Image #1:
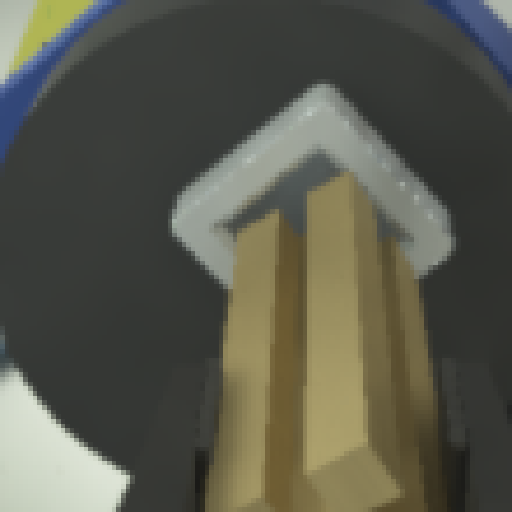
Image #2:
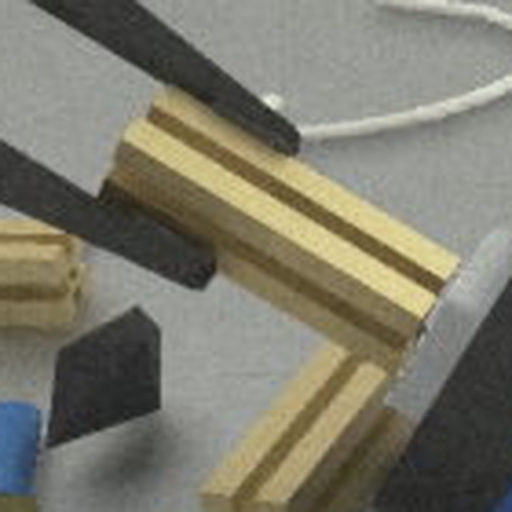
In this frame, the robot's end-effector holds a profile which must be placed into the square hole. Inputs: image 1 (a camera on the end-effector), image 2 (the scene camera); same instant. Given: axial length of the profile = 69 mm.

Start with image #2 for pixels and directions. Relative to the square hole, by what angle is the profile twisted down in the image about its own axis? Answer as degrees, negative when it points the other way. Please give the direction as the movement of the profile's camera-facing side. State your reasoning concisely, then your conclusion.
Across its tip, its midline runs from [405, 347] to [444, 288]
Matched to the square hole, that would run from [408, 342] to [441, 293]
So it's rolled about 9° down in the image
Answer: 9

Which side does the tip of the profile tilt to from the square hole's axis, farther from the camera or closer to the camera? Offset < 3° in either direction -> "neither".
neither

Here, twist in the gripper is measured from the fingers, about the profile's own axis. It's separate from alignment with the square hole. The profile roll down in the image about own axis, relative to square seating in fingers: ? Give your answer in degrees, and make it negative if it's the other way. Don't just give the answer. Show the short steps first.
Across its tip, its midline runs from [405, 347] to [444, 288]
Square in the fingers, that would run from [399, 357] to [450, 277]
So it's rolled about 31° up in the image
Answer: -31

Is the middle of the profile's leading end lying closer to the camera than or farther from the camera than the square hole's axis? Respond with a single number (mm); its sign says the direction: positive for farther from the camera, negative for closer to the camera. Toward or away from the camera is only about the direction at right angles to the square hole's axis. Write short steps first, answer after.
Image #2: tip at [425, 317], square hole at [440, 312]
Image #1: tip at [327, 251], square hole at [313, 236]
Let g be the gap along the axis, d the offset away from image #2's camera, and s the offset downward in image #2
s ≈ 2.4 mm
In image #2 it looks 2.1 mm out along the axis: 1.0 g - 0.03 d = 2.1
In image #1 it looks 2.3 mm out along the axis: 0.45 g + 0.88 d + 0.17 s = 2.3
Solving: g = 2.1 mm, d = 1.1 mm
Answer: 1.1

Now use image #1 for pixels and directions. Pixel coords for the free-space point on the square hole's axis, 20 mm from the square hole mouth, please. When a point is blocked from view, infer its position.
[312, 300]

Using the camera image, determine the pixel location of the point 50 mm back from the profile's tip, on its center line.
[331, 443]

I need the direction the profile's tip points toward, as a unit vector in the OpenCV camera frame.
[-0.01, -0.35, 0.94]

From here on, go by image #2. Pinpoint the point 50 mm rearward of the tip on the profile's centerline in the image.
[215, 191]

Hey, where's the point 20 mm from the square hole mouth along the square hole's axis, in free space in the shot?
[357, 262]

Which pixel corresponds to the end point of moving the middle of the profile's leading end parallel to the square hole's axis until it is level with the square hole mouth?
[434, 322]

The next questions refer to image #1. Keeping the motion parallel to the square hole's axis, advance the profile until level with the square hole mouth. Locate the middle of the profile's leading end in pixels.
[327, 245]

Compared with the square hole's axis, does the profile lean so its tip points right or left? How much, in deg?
0°
